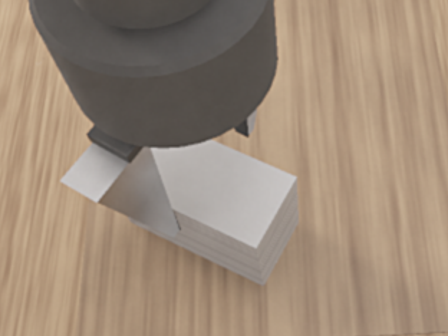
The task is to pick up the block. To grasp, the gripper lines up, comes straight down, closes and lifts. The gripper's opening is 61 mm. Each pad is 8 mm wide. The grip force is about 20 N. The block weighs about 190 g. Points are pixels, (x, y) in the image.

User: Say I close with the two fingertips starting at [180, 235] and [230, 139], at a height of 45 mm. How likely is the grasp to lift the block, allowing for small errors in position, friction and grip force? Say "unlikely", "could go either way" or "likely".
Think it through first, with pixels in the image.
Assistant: Way in: clear.
The fingers overlap it by 11 mm from their tips.
Width at the pads: 43 mm
Once gripped, the pads press on it about 5° from head-on.
Weight: about 190 g
Center of mass: [207, 201], 1 mm horizontally from the middle of where it's gripped
The pads can hold that.
Answer: likely
